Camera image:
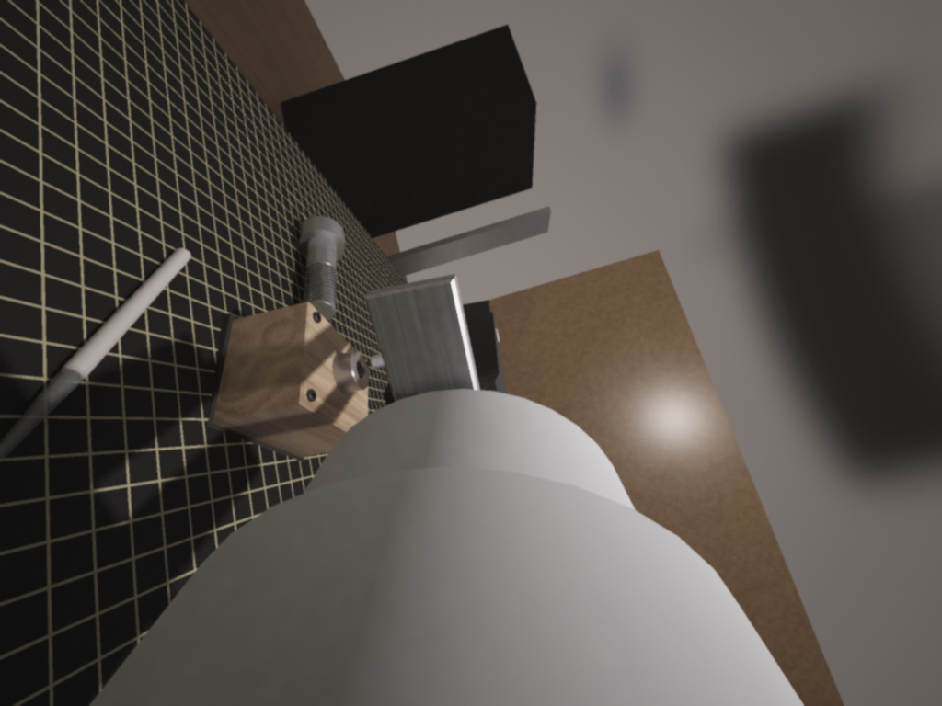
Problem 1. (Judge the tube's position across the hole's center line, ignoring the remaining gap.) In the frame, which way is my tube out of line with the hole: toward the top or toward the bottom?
top
